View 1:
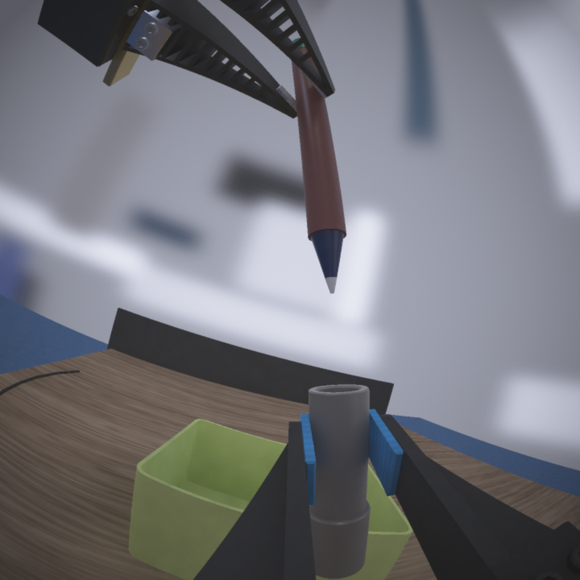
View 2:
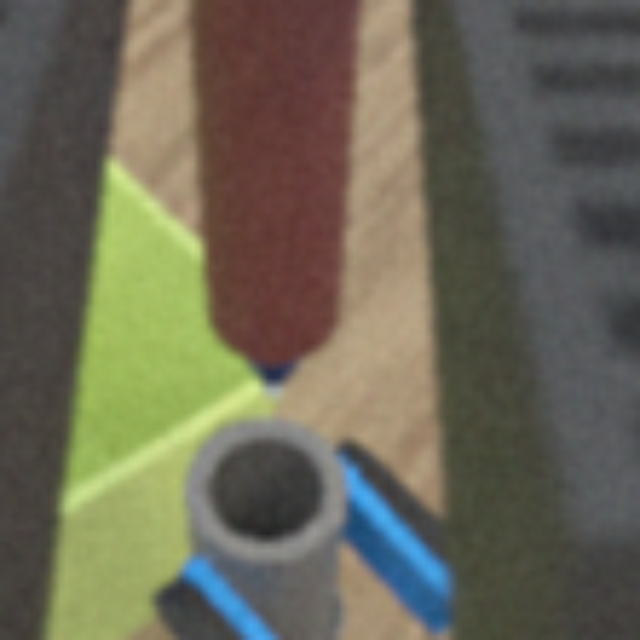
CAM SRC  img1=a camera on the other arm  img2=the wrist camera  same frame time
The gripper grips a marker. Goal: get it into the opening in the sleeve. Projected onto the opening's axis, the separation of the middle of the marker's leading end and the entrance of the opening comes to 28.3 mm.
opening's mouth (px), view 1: x=338, y=388
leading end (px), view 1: x=332, y=293
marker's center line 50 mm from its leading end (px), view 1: x=318, y=155
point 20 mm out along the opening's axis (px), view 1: x=336, y=321
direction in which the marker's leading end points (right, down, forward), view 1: [0.05, 0.98, -0.19]
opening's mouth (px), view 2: x=266, y=487
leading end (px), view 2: x=272, y=390
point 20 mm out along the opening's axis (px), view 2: x=268, y=408
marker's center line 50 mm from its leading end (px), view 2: x=274, y=101
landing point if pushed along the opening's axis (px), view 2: x=269, y=504
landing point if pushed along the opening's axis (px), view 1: x=335, y=389
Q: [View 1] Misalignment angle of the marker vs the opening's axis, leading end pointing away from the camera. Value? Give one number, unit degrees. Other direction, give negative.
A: 1
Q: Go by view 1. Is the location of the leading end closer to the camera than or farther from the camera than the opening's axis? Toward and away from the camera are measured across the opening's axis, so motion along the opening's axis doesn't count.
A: closer
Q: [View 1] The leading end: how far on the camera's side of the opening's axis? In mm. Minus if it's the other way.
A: 2
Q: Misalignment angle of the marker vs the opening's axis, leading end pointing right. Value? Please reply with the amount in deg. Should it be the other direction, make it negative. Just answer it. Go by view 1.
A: 1
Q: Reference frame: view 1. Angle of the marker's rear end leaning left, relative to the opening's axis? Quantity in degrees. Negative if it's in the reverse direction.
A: 1
